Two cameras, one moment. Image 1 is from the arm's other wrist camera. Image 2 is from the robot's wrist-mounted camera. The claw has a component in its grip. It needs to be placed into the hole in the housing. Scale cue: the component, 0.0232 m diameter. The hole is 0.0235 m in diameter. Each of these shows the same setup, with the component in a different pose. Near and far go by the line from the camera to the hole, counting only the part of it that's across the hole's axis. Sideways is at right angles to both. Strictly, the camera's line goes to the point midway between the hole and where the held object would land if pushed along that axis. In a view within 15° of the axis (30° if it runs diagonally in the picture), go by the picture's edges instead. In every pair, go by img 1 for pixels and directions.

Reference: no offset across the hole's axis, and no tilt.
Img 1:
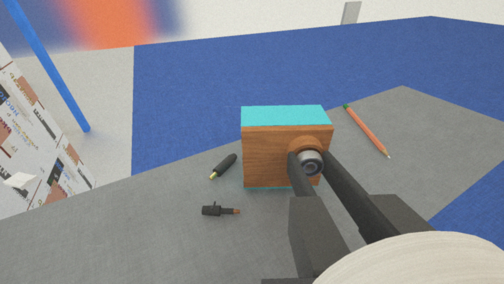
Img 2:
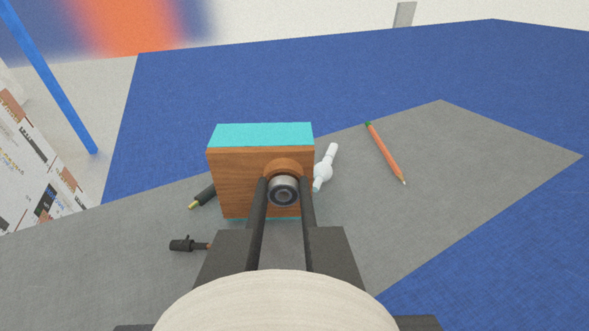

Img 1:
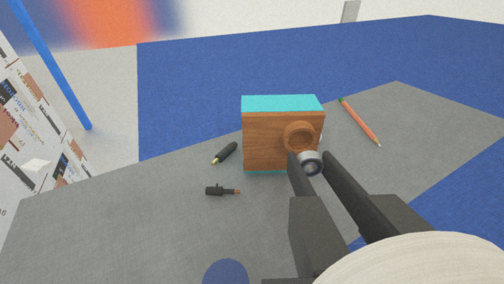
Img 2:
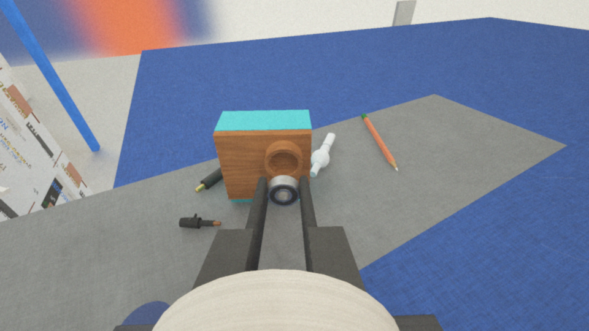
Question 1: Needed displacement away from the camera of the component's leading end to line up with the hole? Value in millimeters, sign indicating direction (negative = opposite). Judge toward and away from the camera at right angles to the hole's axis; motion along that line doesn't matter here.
0.0

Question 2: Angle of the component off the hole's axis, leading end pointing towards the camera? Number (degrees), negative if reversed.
-0.1

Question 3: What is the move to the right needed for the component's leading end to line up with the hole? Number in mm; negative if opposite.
-0.1

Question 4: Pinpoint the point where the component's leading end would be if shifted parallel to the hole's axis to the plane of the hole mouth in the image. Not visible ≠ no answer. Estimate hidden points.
(300, 141)

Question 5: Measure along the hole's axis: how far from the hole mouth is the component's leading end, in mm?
26.6 mm

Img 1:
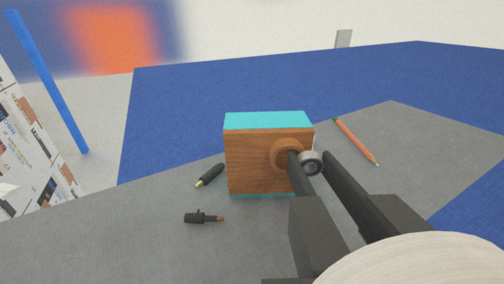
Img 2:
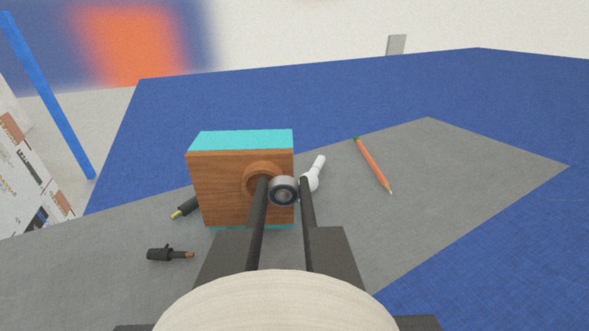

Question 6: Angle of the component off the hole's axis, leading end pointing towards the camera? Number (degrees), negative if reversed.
5.5

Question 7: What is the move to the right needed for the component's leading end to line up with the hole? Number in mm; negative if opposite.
-15.0

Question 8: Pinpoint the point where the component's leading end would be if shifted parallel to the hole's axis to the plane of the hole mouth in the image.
(306, 159)

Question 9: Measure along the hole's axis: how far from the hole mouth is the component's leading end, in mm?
1.7 mm
